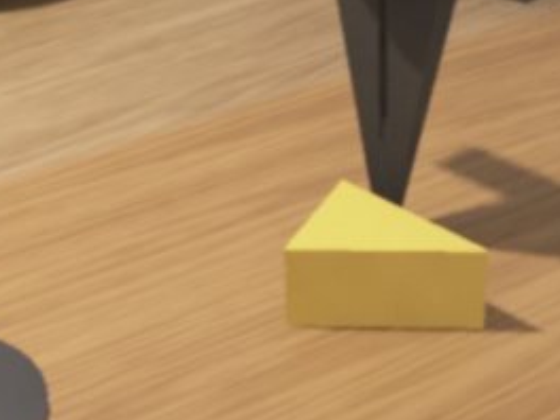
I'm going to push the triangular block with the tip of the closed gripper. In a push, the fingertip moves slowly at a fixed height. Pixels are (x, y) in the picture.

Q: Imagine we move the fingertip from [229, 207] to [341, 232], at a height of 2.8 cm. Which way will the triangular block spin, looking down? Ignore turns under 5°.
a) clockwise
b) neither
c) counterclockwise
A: b
